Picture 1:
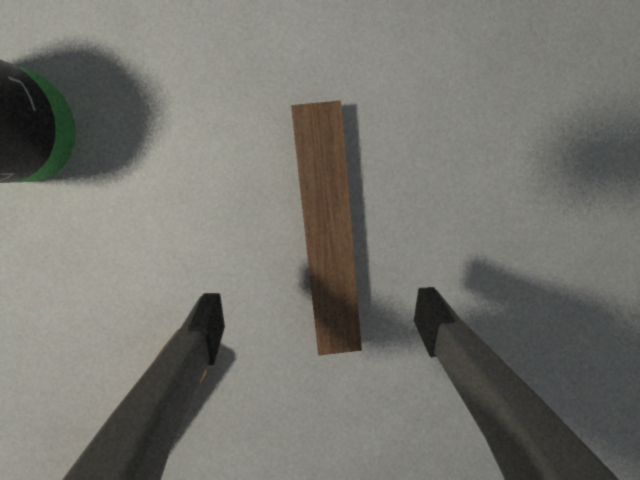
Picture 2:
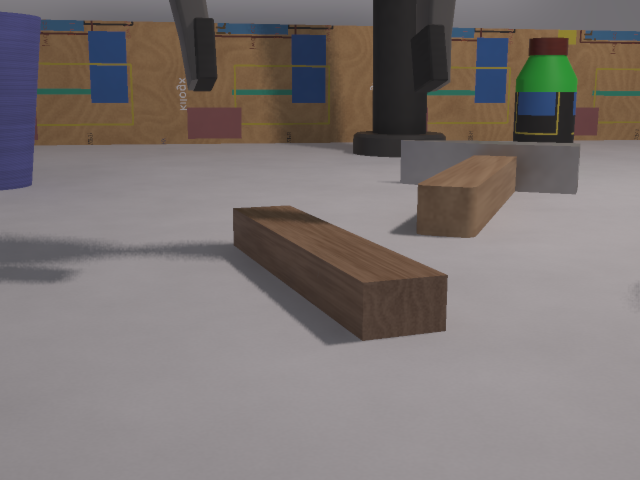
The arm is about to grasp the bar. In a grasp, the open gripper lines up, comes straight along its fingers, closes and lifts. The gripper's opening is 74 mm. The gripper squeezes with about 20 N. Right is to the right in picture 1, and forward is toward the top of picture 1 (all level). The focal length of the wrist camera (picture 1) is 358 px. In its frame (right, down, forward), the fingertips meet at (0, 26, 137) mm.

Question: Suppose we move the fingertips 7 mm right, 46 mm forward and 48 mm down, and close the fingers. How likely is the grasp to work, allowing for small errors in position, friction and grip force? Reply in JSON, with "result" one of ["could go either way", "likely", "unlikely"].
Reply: {"result": "could go either way"}

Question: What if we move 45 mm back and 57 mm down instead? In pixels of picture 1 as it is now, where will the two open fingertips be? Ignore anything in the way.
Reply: (249, 347) and (380, 343)

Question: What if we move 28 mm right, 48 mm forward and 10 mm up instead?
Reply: (295, 182) and (513, 179)
